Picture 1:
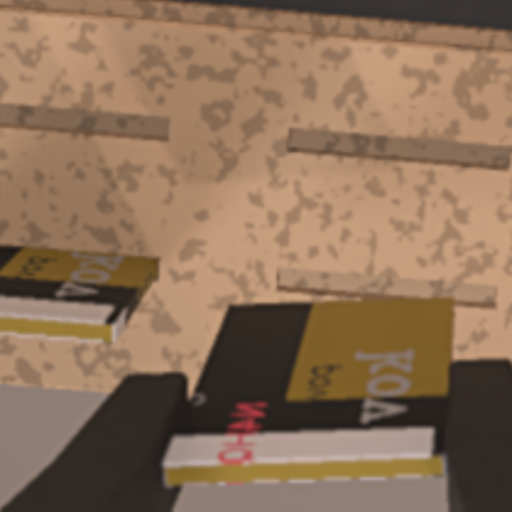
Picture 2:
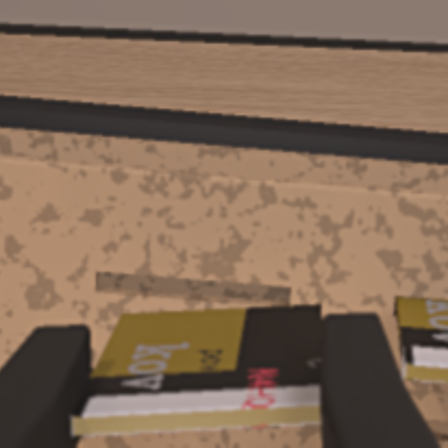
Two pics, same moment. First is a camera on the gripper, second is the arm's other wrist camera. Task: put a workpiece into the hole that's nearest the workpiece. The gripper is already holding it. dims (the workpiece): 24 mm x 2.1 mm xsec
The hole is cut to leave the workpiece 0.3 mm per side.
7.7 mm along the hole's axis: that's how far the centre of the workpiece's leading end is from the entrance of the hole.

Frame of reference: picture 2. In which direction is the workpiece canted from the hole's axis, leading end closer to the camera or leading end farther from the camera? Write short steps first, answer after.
If it were straight, the workpiece would be seen about 22° from end-on
It's seen about 18° from end-on
Its tail end leans 22 - 18 = 4° closer to the camera, so its leading end points farther from the camera
Answer: farther

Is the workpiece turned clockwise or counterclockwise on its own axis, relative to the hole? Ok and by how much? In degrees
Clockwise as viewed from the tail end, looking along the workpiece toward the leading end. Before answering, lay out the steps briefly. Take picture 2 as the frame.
Across its leading end, its midline runs from (122, 321) to (321, 311)
Matched to the hole, that would run from (122, 308) to (321, 324)
So it's rolled about 7° counterclockwise
Answer: 7 deg counterclockwise

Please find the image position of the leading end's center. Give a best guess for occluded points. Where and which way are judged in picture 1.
(342, 308)

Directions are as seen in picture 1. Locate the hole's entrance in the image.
(387, 288)

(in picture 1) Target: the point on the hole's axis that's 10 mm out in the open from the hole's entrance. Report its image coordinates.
(381, 321)

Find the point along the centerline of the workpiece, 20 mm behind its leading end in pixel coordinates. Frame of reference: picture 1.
(320, 401)

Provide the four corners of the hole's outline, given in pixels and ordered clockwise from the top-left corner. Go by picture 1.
(277, 267), (497, 285), (495, 309), (276, 291)

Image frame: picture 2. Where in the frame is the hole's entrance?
(193, 289)

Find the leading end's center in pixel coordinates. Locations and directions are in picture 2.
(222, 316)

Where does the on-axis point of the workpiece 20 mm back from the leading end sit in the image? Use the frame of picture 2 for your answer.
(207, 375)

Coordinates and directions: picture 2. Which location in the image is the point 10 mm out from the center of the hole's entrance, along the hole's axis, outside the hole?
(183, 320)

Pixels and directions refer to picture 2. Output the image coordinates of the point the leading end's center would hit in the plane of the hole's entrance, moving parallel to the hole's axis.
(227, 293)

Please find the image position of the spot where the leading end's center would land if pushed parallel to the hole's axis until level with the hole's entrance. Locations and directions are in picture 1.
(348, 284)

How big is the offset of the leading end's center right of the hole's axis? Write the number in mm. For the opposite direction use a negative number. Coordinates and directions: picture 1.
-4.3

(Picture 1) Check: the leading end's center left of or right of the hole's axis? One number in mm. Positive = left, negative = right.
4.3
